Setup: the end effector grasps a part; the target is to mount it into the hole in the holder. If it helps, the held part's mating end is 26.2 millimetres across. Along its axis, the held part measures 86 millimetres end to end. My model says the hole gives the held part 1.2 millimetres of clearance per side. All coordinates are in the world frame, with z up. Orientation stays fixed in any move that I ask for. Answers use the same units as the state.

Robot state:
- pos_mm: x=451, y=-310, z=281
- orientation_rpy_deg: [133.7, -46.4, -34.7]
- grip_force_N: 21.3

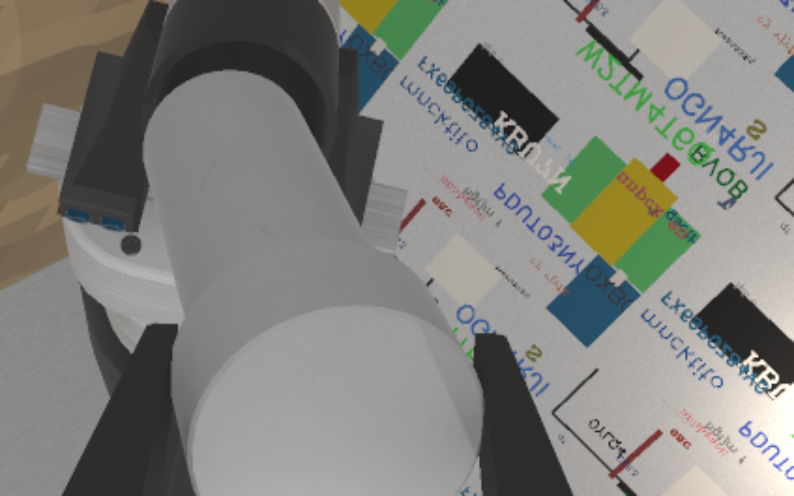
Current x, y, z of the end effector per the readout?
x=451, y=-310, z=281
